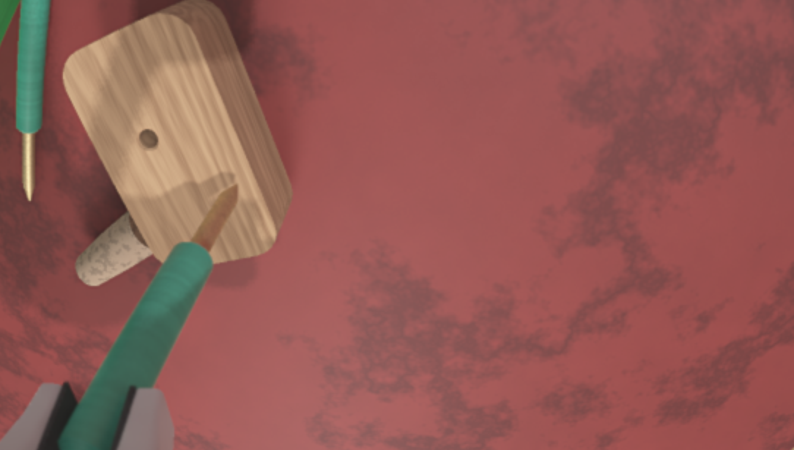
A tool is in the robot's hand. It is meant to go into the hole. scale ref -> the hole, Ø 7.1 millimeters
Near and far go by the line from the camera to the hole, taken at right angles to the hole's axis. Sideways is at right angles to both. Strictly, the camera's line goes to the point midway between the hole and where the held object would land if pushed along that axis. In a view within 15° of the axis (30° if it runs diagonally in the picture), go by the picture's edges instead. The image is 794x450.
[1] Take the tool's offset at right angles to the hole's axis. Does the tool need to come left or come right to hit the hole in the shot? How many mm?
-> Left, 31.4 mm
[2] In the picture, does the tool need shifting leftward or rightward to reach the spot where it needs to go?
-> It needs shifting leftward.
